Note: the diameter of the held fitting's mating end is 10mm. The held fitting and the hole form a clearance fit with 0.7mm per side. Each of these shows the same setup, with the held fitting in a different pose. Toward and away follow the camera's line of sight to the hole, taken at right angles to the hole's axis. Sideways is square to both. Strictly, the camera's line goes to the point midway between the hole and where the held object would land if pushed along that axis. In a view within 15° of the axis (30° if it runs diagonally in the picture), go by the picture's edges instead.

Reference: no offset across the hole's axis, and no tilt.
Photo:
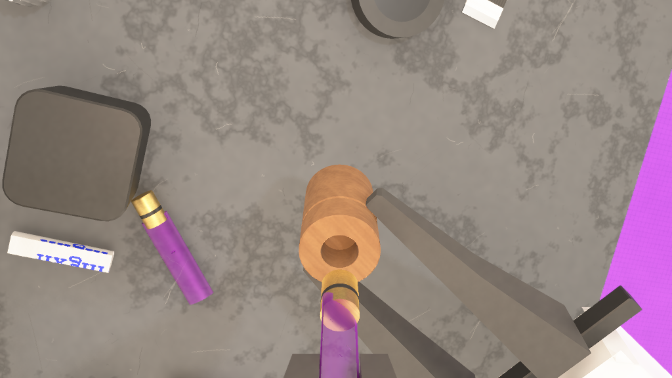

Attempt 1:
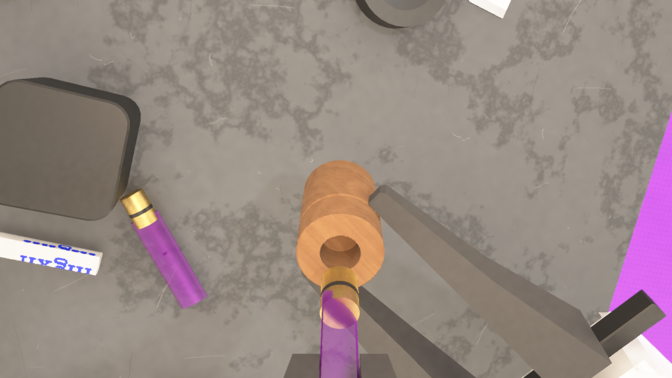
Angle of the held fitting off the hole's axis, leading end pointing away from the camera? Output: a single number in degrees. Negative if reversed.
-2
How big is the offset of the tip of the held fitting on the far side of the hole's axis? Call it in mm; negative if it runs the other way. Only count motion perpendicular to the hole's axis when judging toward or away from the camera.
5
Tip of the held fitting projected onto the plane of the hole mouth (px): (339, 268)
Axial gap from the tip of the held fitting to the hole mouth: 6 mm

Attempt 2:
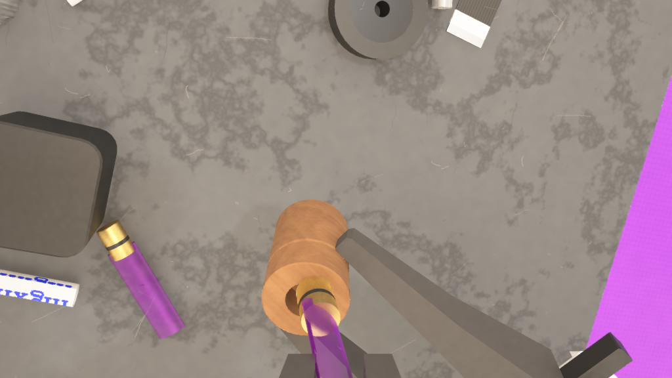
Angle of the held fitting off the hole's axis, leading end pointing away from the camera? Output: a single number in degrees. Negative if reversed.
4
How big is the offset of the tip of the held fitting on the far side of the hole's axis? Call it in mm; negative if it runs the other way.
-4
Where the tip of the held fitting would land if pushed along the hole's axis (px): (313, 289)
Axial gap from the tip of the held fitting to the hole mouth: 1 mm

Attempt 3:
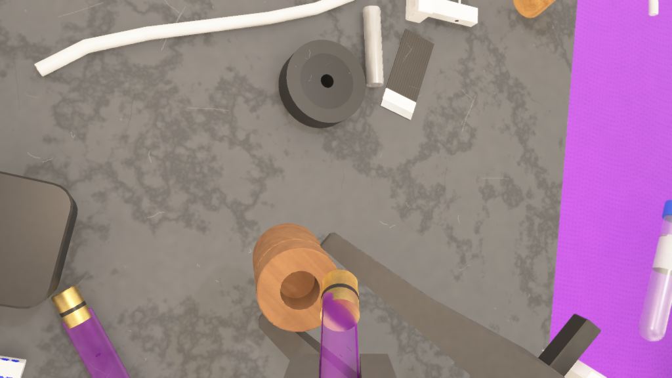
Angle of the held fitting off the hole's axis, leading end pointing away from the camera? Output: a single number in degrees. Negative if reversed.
-12
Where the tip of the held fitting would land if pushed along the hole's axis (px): (334, 276)
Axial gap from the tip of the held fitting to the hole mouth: 8 mm

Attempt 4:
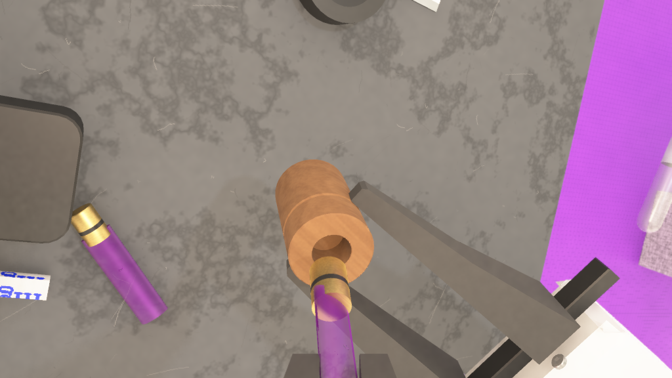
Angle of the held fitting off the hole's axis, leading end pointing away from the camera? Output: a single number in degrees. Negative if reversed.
-6
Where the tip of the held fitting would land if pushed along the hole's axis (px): (322, 254)
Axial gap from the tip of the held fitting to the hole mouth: 8 mm

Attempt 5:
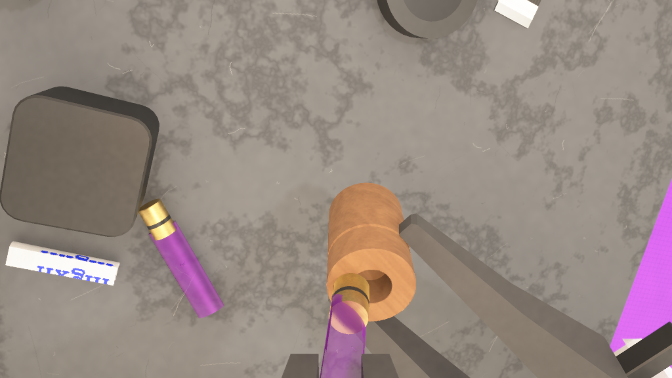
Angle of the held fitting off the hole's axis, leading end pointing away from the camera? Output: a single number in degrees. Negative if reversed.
5
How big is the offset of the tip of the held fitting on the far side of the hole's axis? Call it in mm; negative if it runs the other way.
-1
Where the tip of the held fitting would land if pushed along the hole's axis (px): (351, 286)
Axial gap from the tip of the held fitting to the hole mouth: 1 mm

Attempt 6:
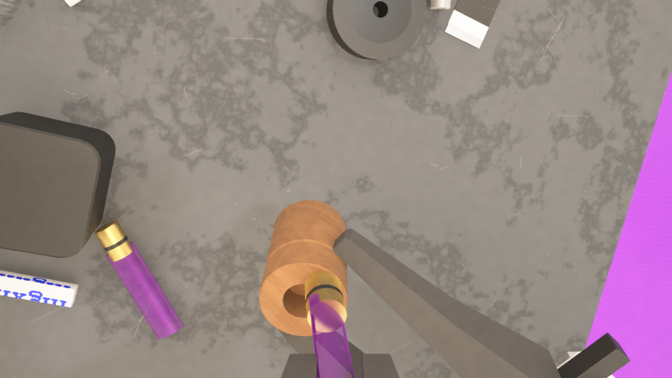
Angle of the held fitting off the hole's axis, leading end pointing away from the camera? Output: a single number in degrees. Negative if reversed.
1
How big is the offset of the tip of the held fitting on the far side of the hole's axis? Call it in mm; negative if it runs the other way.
-6
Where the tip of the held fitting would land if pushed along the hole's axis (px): (322, 284)
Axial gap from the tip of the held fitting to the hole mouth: 1 mm

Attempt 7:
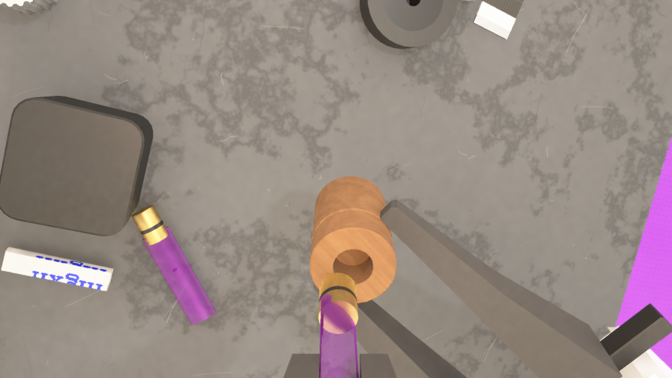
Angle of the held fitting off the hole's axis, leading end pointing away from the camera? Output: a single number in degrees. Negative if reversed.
0
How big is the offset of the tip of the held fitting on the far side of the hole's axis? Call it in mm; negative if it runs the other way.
3
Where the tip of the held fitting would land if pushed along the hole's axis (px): (337, 275)
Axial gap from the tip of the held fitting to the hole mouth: 6 mm
